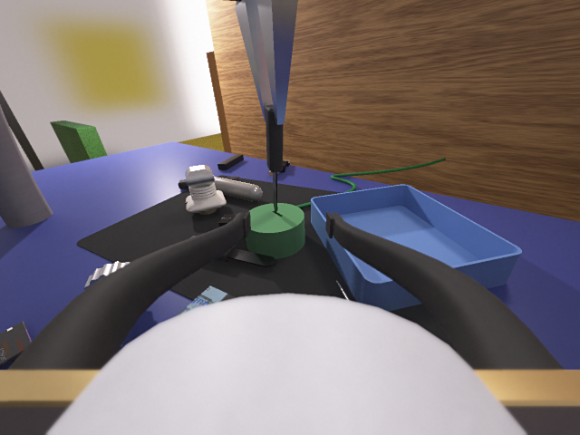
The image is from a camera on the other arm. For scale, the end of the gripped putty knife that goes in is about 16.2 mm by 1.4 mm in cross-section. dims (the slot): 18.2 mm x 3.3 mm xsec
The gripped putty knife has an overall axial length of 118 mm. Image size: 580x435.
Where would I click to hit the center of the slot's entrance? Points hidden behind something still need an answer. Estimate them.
[277, 213]

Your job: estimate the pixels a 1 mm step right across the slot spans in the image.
0.8

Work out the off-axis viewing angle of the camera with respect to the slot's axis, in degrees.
62 degrees

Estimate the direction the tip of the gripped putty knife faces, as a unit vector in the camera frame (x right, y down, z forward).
[-0.02, 0.82, 0.57]

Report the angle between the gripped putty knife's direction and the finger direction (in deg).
8 degrees

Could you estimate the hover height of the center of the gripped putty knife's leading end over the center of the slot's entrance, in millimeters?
0.5 mm

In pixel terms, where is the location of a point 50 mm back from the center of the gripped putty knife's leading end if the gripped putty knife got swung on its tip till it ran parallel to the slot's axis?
[271, 172]

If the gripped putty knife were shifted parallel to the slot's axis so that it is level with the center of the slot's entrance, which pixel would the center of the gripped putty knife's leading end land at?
[275, 212]

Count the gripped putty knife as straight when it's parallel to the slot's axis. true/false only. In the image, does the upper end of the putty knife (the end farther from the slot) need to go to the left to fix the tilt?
true

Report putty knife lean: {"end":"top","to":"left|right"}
{"end":"top","to":"right"}

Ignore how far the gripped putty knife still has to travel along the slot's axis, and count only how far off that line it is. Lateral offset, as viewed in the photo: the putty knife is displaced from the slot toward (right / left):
Left

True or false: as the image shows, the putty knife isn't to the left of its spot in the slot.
False

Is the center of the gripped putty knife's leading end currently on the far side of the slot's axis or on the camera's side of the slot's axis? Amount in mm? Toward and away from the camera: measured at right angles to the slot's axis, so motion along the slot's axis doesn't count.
Hard to tell from this view: probably between 2.0 mm to the camera's side and 9.0 mm to the far side. A closer look or another angle would help.

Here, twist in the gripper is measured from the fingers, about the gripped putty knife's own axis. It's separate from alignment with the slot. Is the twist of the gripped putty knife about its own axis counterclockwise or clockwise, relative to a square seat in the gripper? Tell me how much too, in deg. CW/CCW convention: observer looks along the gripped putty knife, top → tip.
Can't tell exactly from this view: probably between 20 degrees clockwise and 15 degrees counterclockwise. I'd look again from closer, or from another side.

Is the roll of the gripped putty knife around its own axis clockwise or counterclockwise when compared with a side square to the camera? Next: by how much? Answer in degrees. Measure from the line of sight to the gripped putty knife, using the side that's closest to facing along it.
Can't tell exactly from this view: somewhere between 3 degrees clockwise and 32 degrees counterclockwise. I'd look again from closer, or from another side.

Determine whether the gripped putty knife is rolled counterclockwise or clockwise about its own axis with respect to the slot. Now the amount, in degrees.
Can't tell exactly from this view: somewhere between 53 degrees clockwise and 18 degrees clockwise. A closer look or another angle would help.

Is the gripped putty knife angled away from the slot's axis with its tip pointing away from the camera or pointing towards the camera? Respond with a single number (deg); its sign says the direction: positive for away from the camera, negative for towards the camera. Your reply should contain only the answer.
6

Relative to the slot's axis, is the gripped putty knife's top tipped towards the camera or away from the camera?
Towards
